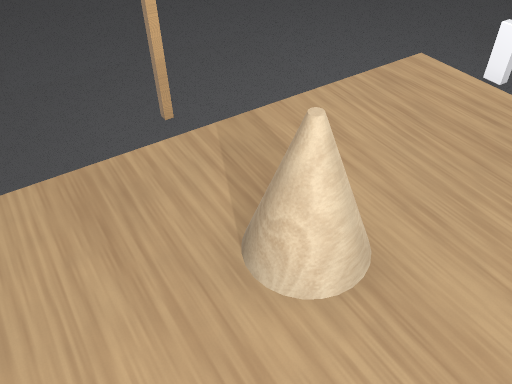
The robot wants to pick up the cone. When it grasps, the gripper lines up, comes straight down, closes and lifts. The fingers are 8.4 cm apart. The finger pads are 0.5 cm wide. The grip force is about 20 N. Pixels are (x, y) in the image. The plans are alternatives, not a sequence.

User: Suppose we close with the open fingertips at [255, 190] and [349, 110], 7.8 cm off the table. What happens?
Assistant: It's held firmly, and lifts cleanly.

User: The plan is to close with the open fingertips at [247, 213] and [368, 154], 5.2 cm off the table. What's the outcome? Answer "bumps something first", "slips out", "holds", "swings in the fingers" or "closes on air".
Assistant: holds

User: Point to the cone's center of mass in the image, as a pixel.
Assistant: [308, 214]

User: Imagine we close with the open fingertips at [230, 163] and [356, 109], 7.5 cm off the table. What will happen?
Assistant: It slips out as the fingers close.

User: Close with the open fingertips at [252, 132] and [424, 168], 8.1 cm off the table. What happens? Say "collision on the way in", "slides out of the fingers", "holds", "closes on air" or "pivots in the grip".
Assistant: slides out of the fingers

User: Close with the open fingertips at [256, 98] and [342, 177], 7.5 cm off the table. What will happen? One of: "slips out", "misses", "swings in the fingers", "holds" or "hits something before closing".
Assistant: holds
